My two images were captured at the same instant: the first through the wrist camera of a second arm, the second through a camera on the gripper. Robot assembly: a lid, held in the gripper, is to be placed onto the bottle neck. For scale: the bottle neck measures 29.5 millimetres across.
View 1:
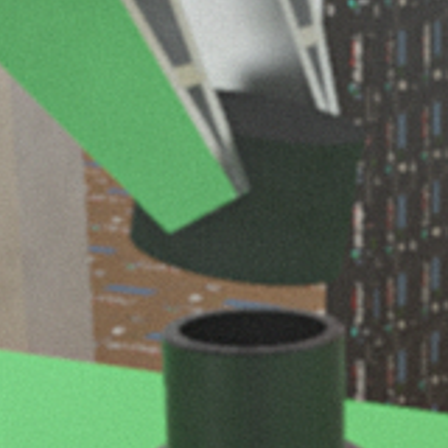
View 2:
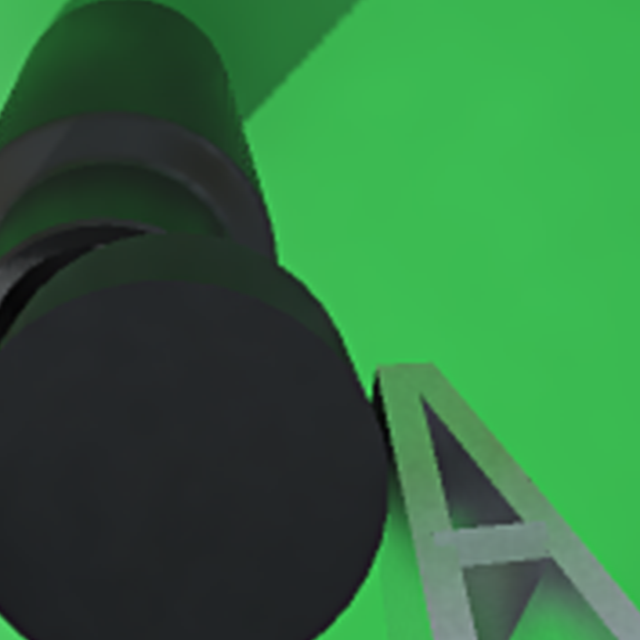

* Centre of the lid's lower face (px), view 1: (235, 253)
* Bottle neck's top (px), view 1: (252, 328)
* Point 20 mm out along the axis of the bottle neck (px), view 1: (249, 203)
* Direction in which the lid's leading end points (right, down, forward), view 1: [-0.18, 0.90, 0.39]
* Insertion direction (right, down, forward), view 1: [0.01, 0.93, 0.37]
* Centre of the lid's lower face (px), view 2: (175, 410)
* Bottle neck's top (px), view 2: (105, 356)
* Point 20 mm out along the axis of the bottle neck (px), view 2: (98, 454)
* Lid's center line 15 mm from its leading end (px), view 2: (170, 467)
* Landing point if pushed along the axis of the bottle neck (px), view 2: (171, 348)
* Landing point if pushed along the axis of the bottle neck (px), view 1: (237, 338)
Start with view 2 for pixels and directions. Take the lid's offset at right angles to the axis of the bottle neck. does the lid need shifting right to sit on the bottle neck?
no
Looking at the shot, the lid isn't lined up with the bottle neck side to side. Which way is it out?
Right
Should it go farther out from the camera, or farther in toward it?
Farther out from the camera, 0.9 mm.
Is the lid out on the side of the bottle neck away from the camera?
No
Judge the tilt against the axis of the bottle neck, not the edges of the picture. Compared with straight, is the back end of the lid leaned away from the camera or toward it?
Toward the camera
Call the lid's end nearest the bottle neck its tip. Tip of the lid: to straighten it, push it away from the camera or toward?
Toward
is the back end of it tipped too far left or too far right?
left
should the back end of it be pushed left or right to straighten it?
right
